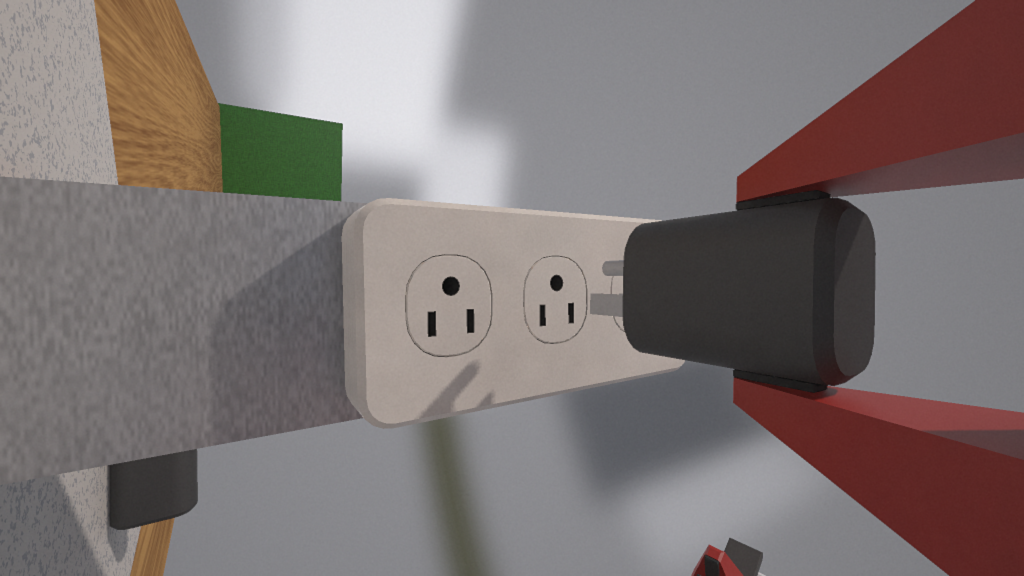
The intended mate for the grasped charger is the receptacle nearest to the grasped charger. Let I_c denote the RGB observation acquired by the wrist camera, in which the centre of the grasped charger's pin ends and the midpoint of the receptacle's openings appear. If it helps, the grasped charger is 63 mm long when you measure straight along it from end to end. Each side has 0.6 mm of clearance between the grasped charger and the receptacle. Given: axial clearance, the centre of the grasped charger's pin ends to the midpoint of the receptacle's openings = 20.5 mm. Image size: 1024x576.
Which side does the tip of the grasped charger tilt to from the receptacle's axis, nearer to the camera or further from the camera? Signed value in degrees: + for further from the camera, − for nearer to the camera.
-2

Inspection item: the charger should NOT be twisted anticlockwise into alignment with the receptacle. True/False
False

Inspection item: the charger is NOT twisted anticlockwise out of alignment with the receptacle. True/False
True

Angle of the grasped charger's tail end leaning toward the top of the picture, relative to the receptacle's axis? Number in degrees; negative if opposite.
0

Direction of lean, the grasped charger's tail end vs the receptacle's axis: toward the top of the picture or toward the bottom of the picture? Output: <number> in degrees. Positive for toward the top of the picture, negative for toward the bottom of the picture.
0

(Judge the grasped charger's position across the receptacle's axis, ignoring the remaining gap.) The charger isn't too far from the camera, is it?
Yes, it is.

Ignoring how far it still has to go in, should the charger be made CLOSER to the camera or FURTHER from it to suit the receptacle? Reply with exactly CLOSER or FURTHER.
CLOSER
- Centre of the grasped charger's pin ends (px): [606, 287]
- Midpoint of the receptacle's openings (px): [556, 299]
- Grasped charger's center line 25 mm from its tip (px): [676, 288]
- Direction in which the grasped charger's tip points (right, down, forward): [-0.55, -0.01, 0.84]
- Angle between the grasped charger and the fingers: 2 deg
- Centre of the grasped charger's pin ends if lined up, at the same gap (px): [598, 302]
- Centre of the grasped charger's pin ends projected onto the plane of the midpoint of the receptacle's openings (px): [564, 286]
